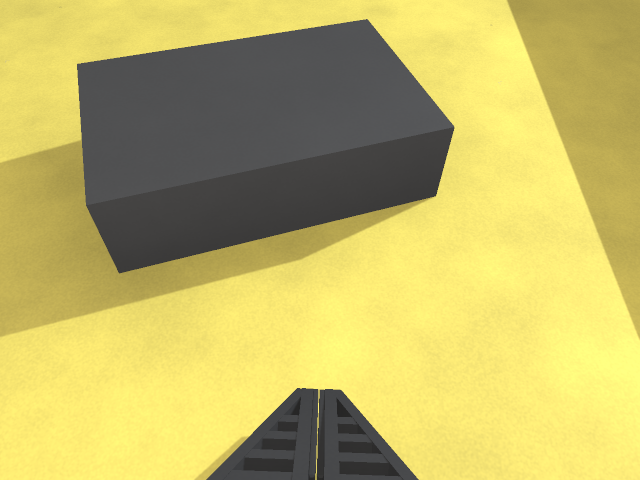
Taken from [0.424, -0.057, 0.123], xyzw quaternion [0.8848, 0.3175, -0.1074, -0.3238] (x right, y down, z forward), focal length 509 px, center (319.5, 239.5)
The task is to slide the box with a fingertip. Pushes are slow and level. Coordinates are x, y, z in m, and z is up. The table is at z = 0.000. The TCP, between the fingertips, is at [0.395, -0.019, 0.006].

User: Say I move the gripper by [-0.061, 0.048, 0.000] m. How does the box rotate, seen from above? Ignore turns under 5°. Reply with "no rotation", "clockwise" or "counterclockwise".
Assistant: no rotation

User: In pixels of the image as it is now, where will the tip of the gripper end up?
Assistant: [268, 179]

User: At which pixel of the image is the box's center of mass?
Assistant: [258, 130]
